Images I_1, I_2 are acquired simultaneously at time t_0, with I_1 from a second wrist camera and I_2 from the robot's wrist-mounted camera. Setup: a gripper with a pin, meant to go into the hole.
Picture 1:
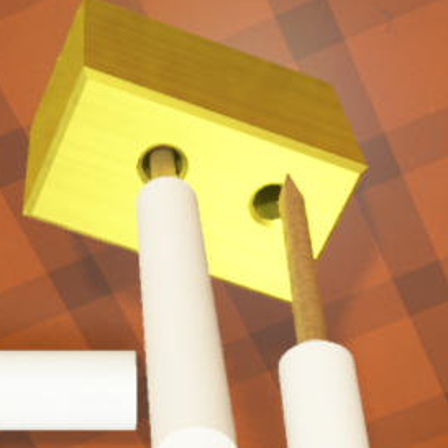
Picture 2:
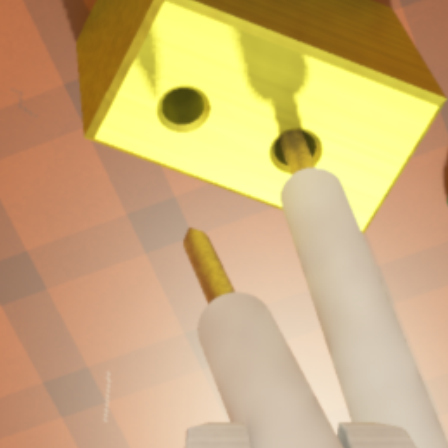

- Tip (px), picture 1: (287, 174)
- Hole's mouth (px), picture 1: (273, 205)
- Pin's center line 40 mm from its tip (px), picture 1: (326, 437)
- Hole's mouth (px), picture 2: (183, 109)
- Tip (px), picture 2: (190, 229)
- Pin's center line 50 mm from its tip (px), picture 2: (275, 416)
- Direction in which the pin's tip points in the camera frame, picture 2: [-0.03, -0.13, 0.99]
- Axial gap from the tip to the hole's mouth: 11.8 mm
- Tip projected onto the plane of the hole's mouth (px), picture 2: (180, 179)
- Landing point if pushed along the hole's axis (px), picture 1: (275, 134)
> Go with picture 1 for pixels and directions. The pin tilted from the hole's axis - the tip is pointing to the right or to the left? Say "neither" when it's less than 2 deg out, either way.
Right
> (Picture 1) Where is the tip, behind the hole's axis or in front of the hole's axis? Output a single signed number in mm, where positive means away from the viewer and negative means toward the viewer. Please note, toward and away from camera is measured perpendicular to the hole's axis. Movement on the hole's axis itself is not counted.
-10.6
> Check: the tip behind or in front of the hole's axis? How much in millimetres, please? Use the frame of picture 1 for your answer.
In front, 10.6 mm
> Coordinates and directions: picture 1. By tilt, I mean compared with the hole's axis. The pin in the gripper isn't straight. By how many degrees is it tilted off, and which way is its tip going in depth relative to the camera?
14°, tip toward the camera
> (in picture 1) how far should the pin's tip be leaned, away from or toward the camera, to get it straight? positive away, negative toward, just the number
+14°
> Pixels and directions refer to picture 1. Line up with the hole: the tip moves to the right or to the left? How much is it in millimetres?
Left, 2.9 mm
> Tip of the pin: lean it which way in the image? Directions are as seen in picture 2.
Right
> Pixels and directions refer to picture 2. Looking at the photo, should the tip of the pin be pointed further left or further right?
It should be pointed further right.
